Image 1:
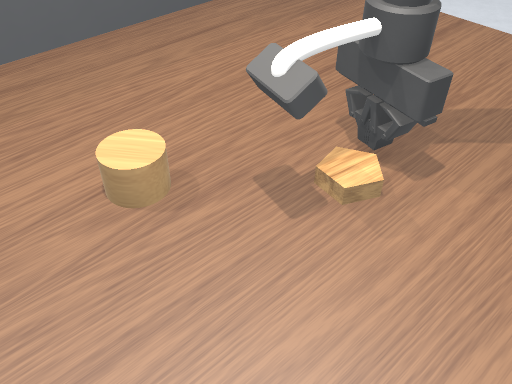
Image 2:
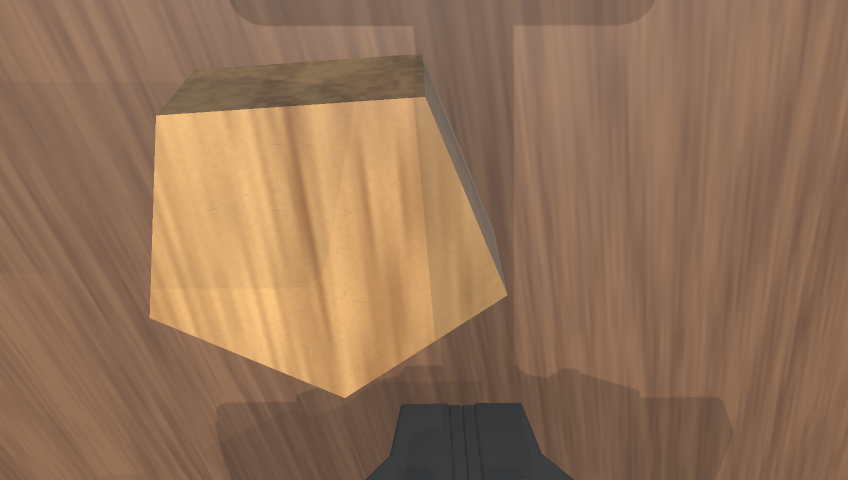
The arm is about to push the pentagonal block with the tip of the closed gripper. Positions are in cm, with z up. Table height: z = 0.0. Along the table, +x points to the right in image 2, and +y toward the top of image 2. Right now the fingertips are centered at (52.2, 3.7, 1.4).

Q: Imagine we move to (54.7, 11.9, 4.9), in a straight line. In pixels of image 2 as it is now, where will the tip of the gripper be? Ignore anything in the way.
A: (762, 165)

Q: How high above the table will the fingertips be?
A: 4.9 cm

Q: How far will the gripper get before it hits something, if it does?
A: All the way

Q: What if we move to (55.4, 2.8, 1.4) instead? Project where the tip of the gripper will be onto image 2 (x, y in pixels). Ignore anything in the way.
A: (602, 468)
